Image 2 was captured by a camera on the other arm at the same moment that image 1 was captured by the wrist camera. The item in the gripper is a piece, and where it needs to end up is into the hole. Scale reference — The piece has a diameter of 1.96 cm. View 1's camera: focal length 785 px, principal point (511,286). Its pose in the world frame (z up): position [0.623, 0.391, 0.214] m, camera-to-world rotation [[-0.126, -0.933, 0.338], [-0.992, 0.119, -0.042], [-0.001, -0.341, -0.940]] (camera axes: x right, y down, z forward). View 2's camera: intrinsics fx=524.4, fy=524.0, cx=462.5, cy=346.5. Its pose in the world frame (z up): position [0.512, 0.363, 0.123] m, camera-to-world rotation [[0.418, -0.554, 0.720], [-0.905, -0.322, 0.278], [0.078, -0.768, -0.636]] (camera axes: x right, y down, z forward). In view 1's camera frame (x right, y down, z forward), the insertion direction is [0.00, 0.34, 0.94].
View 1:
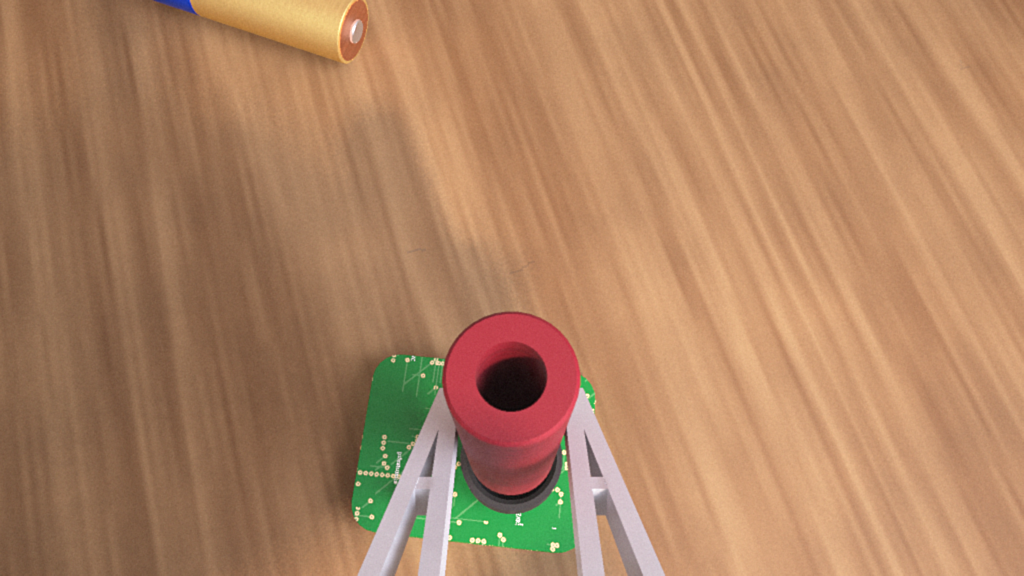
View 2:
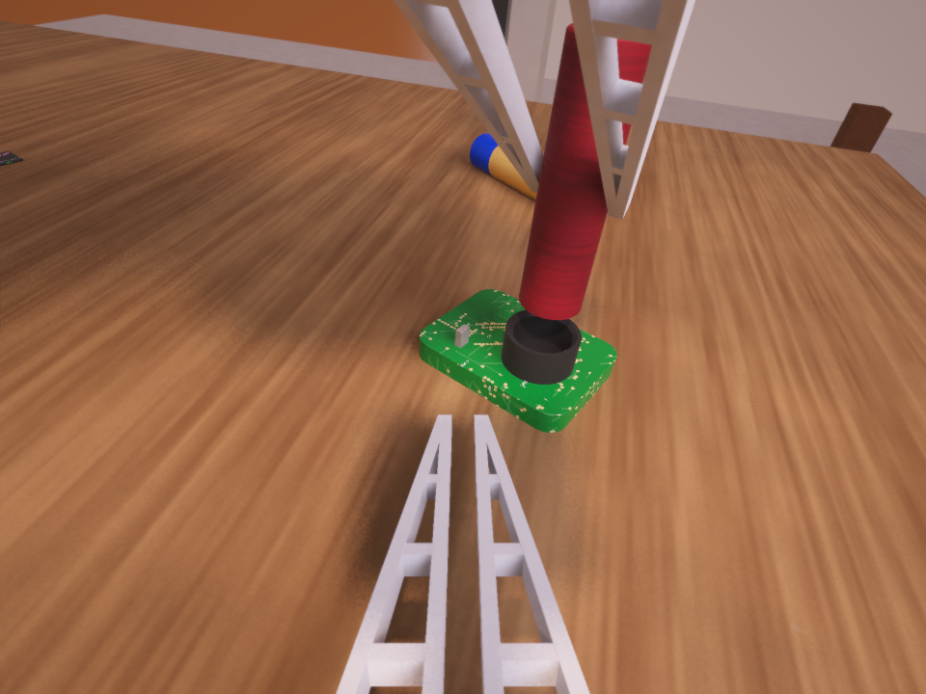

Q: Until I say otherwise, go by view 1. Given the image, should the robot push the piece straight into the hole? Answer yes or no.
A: Yes. It's lined up and straight, so push it straight in.
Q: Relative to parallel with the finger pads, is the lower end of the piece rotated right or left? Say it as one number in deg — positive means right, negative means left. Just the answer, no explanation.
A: 0
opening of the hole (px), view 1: (511,457)
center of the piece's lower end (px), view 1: (511,450)
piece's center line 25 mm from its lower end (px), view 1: (511,432)
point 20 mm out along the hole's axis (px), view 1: (511,445)
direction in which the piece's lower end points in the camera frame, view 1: [0.00, 0.34, 0.94]
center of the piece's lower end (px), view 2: (550,301)
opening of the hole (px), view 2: (543,331)
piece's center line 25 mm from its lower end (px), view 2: (566,228)
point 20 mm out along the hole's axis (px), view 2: (555,279)
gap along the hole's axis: 12.0 mm
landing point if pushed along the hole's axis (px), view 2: (543,331)
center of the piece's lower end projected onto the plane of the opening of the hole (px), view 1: (511,457)
